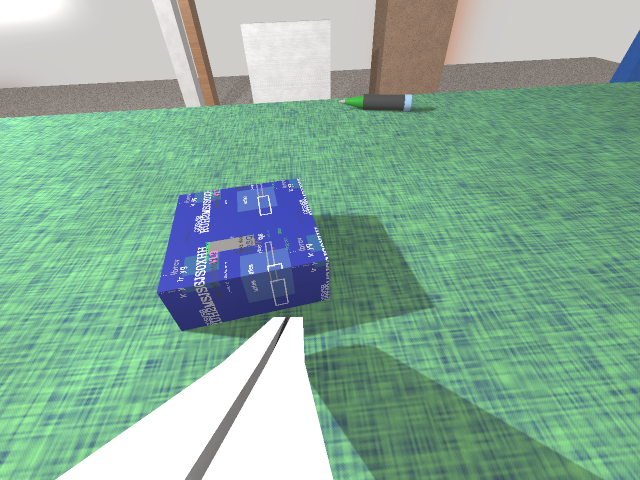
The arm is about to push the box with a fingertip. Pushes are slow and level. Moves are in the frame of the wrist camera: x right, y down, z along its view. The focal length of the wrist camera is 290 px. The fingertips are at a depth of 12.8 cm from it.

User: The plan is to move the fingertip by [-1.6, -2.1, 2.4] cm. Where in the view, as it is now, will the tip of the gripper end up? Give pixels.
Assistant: [263, 278]

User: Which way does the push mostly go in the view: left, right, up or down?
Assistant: up

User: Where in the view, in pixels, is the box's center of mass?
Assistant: [248, 243]

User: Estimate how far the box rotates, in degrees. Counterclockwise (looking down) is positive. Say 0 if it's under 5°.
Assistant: 0
